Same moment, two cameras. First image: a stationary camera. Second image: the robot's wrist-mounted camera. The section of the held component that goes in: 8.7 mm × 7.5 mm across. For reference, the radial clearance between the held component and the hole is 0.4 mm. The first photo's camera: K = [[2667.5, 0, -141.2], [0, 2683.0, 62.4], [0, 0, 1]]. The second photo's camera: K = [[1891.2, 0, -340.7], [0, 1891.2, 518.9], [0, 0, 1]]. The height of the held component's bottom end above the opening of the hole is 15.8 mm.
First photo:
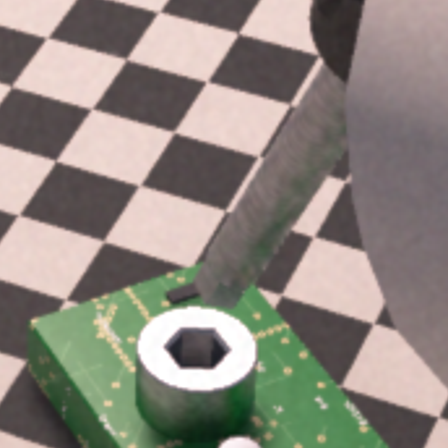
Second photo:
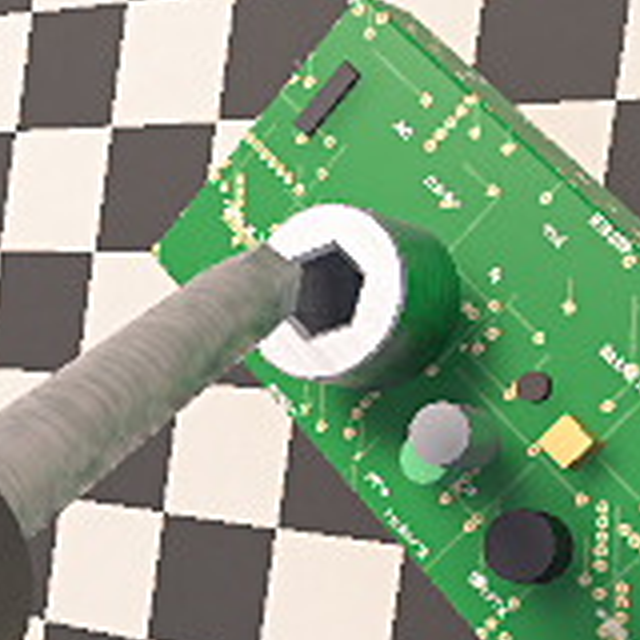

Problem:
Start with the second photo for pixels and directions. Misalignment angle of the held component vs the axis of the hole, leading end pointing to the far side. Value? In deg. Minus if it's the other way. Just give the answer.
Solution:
23
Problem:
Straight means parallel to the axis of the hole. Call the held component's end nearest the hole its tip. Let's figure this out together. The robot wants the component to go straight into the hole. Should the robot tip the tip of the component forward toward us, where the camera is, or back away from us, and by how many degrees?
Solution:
Forward toward us, 23 degrees.
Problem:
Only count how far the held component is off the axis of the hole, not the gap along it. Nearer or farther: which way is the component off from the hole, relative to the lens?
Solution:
Nearer
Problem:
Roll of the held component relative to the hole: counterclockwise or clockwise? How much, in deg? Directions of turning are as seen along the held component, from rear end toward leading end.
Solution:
1 deg counterclockwise
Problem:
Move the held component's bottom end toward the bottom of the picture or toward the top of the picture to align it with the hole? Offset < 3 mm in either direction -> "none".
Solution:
none
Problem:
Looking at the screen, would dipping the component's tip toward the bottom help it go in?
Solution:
Yes
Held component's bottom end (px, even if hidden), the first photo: (219, 285)
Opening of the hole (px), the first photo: (197, 348)
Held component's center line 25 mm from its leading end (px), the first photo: (259, 222)
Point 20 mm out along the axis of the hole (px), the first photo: (202, 253)
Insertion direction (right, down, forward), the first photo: [0.04, 0.79, 0.61]
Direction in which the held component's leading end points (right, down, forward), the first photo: [-0.11, 0.44, 0.89]
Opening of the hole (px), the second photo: (320, 291)
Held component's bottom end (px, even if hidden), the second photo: (261, 284)
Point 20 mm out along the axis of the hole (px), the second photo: (208, 265)
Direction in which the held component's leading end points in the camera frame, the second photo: [0.52, -0.30, 0.80]
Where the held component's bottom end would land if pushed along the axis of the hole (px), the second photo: (348, 304)
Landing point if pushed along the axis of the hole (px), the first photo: (215, 359)
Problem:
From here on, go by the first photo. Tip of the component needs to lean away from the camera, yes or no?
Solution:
No
